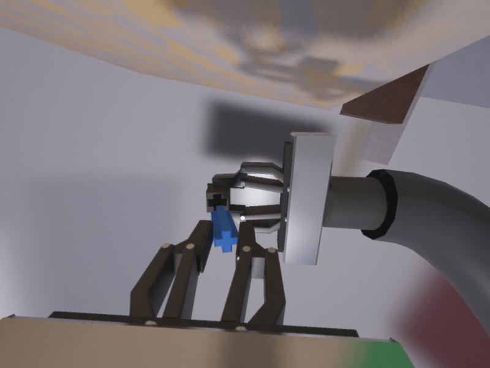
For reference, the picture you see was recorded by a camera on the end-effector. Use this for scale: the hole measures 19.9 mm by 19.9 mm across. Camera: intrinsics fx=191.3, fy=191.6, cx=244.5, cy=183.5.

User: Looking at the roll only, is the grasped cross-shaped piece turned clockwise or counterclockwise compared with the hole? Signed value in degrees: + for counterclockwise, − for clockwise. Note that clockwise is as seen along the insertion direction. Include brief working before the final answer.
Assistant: Across its tip, its midline runs from (211, 214) to (228, 213)
Matched to the hole, that would run from (211, 214) to (228, 213)
So it's rolled about 0°
Final answer: 0

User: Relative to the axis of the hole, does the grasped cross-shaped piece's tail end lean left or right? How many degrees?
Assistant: right, 8 deg

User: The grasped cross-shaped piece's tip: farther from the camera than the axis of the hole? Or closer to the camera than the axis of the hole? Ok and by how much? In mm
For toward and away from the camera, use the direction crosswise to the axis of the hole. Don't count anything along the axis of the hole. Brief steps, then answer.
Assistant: Tip at (220, 214), hole at (217, 202)
Gap along the axis ≈ 17.0 mm
Pushed straight in, it lands at (221, 206)
Its miss has a component of 3.0 px farther from the camera
Scale that way ≈ 0.86 px/mm
Offset = 3.0 / 0.86 = 3.5 mm
Final answer: farther, 3.5 mm

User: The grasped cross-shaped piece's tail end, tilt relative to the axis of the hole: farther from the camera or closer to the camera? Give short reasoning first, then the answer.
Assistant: Tip at (220, 214)
50 mm back along its center line: (226, 238)
If it were straight, that would be at (214, 246)
The difference has a component of 8.8 px closer to the camera
At about 1.17 px/mm, that's 8.8 / 1.17 = 7.5 mm
Its tail end leans asin(7.5 / 50) = 9° that way, so its tip points farther from the camera
Final answer: closer

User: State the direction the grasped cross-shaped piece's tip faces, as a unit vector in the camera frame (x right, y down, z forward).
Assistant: [-0.22, -0.20, 0.96]
